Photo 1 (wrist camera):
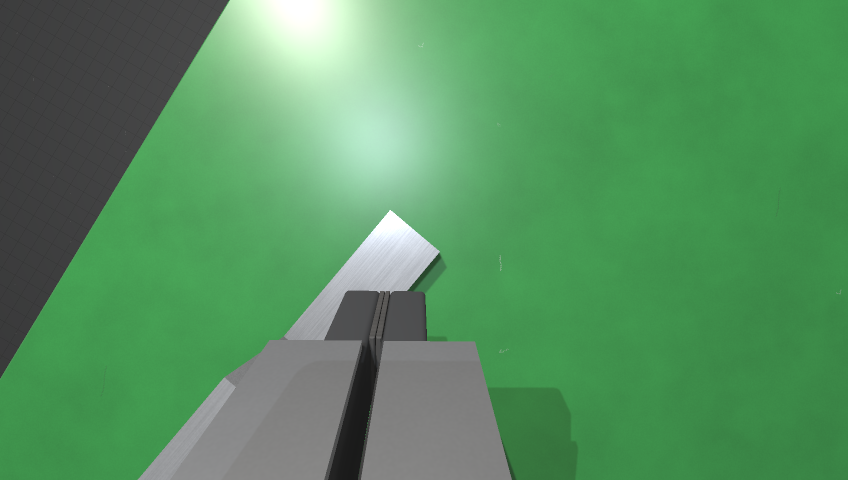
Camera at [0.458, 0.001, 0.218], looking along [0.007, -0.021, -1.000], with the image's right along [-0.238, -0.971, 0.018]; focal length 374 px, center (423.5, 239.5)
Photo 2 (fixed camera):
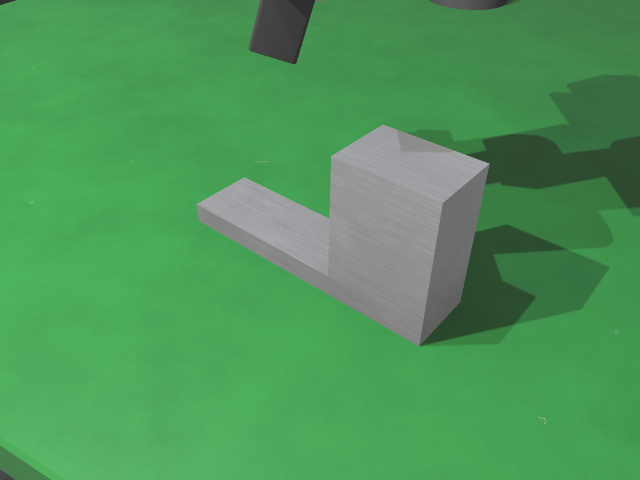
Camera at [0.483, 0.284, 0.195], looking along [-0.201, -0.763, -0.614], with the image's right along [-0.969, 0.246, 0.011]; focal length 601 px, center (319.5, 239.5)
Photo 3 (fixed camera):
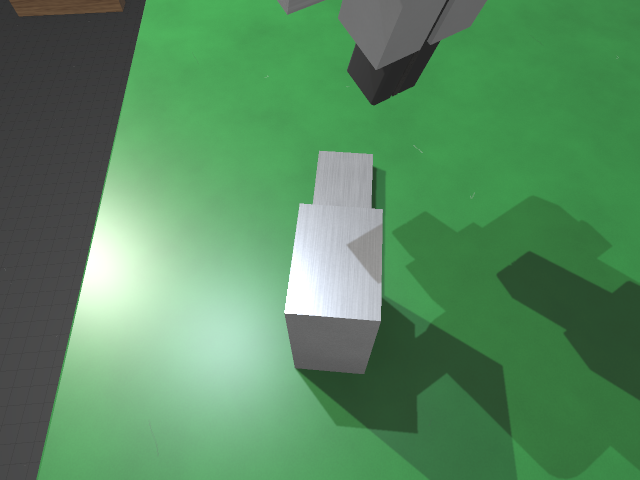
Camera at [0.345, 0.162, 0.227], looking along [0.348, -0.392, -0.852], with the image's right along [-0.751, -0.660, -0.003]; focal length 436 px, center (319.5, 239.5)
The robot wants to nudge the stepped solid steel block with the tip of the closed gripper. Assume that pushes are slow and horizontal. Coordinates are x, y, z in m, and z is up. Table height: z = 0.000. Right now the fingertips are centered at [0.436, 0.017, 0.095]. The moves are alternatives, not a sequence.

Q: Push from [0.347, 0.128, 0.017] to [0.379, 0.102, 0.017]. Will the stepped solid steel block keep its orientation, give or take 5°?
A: Yes.

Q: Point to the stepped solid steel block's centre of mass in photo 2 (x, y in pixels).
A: [371, 233]

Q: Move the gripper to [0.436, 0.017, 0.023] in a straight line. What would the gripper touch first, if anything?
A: Nothing

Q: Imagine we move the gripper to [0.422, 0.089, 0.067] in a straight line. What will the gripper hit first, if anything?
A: The stepped solid steel block
